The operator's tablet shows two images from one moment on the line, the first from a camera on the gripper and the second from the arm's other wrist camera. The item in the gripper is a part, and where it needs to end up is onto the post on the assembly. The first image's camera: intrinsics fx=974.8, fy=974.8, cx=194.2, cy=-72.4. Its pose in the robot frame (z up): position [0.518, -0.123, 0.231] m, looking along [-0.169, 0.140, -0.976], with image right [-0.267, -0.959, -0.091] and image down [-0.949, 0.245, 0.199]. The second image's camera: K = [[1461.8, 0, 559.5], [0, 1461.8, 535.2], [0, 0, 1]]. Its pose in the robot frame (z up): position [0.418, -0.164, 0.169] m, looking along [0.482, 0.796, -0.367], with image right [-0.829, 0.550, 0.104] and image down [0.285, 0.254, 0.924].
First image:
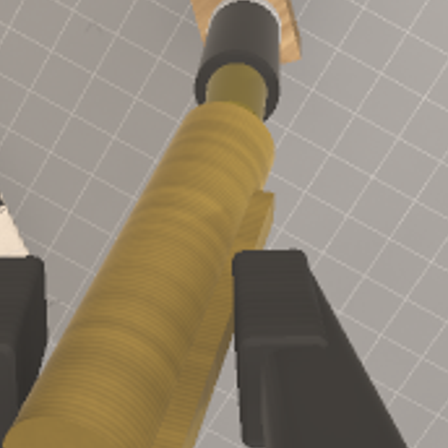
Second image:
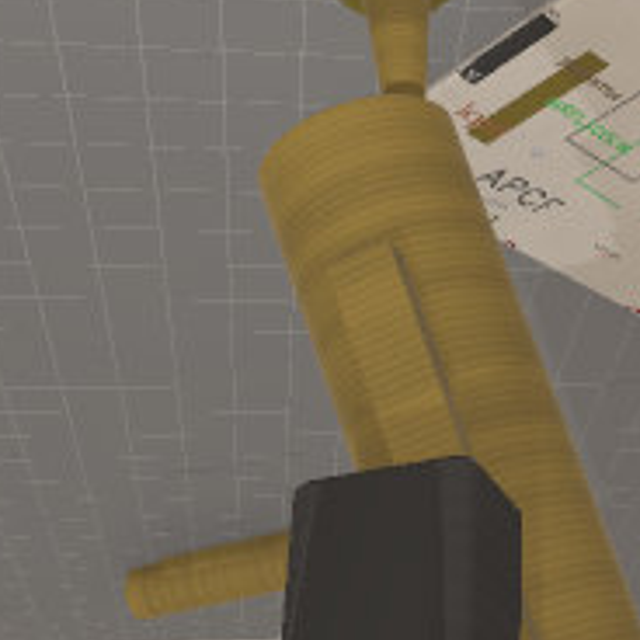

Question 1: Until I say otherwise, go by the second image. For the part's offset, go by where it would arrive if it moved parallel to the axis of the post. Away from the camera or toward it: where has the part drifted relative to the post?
Away from it
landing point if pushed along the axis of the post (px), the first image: x=228, y=133

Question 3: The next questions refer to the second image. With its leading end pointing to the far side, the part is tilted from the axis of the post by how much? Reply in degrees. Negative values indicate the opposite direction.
-7

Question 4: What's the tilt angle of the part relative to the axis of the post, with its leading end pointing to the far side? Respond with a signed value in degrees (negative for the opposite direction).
-7
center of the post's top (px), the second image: x=404, y=95
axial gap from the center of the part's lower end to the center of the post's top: 3.4 mm
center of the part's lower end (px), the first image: x=226, y=144
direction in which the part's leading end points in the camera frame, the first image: [0.29, -0.37, 0.88]
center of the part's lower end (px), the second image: x=356, y=153
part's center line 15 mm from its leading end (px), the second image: x=429, y=359
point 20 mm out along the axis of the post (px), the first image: x=217, y=231
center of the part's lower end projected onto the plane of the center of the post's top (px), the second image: x=353, y=110
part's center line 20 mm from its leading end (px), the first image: x=180, y=241
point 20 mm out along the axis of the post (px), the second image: x=425, y=366
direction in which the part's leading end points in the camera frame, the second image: [-0.34, -0.92, 0.21]
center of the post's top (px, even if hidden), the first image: x=227, y=158
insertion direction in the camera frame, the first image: [0.09, -0.20, 0.98]

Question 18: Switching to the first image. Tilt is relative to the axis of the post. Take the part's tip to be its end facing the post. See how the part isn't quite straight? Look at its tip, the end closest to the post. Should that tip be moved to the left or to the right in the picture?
Left

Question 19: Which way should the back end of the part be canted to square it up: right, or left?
It should be canted right.
